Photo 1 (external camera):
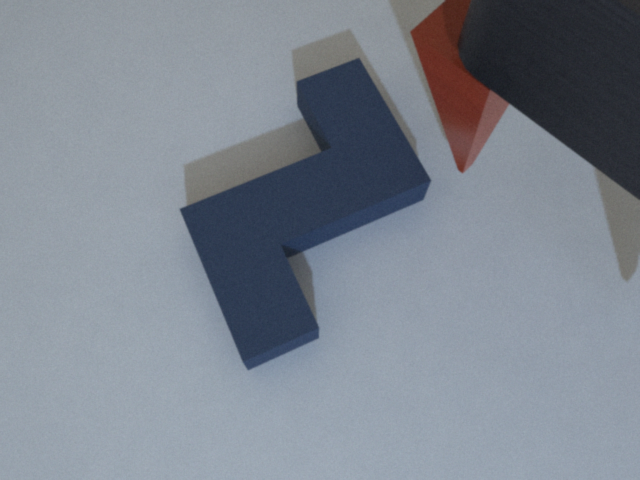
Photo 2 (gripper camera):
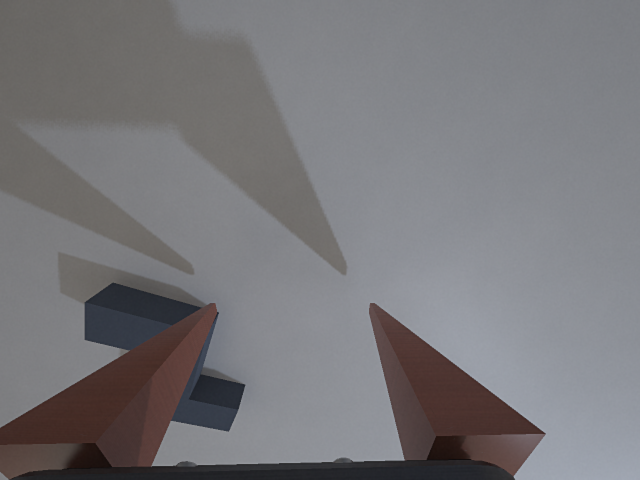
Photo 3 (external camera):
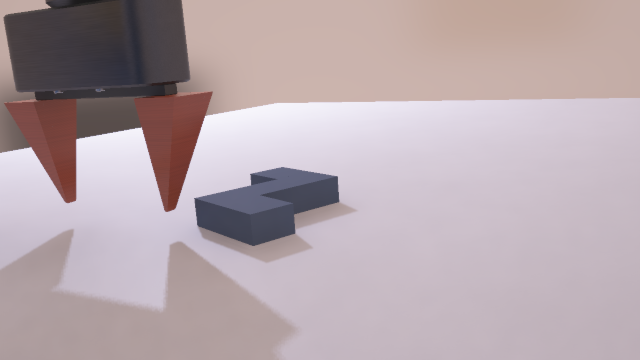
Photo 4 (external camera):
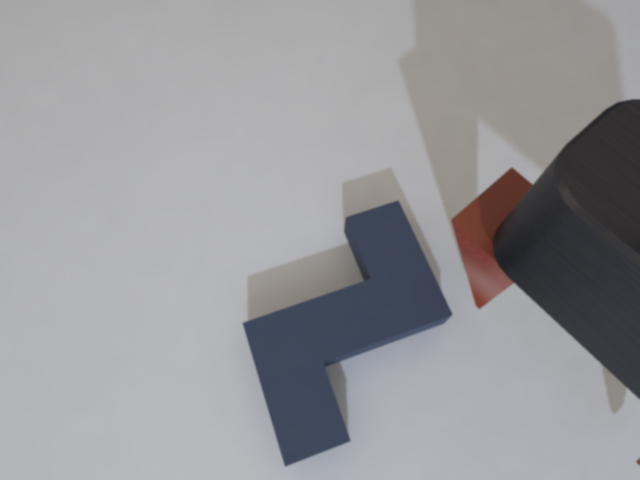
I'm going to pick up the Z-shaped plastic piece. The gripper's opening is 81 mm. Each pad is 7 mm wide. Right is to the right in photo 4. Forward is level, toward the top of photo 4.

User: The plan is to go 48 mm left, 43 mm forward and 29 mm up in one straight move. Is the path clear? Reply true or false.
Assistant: true
